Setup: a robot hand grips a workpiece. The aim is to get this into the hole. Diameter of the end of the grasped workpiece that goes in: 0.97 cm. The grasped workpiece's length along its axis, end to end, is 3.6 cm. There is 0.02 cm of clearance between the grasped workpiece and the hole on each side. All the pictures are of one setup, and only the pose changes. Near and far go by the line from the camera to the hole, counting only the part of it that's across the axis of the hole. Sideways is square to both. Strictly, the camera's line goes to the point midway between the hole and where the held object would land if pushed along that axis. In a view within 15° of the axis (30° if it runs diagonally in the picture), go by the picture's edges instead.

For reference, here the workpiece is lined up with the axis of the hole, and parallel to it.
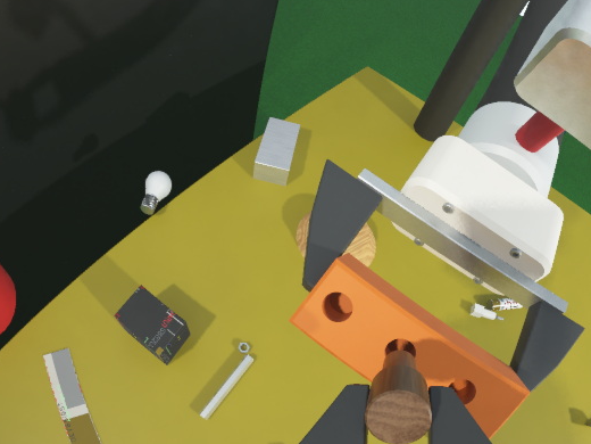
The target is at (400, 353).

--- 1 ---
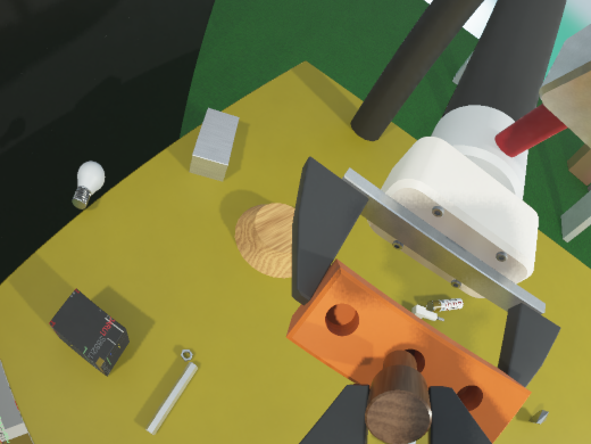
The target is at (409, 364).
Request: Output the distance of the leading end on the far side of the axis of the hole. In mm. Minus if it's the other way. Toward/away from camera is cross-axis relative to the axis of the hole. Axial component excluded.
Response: -3
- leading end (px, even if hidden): (399, 363)

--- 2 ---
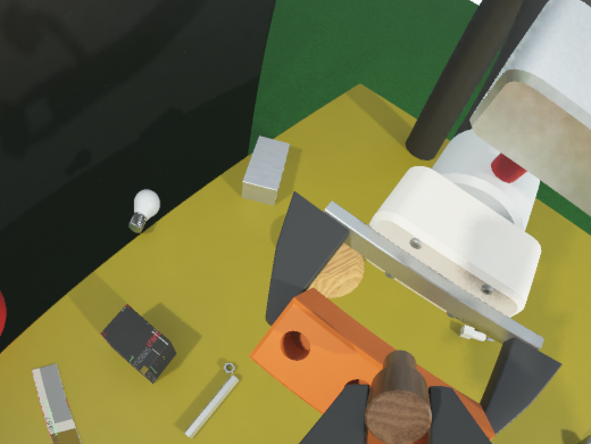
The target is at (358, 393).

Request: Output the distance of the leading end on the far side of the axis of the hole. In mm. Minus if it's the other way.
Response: -14
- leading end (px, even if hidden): (399, 363)

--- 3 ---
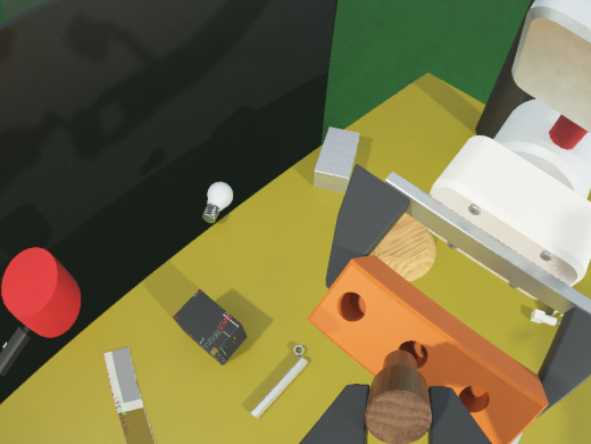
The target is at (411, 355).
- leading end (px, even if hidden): (399, 363)

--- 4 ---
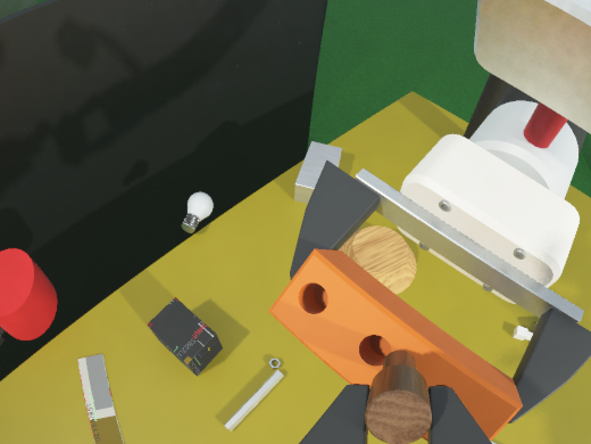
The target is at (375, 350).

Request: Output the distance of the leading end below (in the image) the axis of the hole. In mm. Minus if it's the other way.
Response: 3
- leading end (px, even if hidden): (399, 363)
